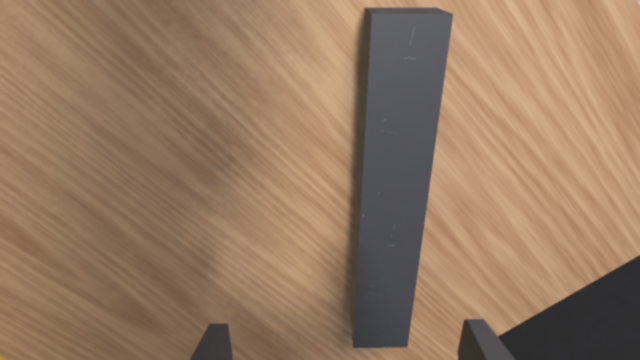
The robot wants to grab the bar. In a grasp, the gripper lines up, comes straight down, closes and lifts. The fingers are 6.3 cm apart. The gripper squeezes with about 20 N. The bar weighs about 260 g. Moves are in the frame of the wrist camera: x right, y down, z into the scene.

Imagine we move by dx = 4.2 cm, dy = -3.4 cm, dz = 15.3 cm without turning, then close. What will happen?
It's held firmly, and lifts cleanly.
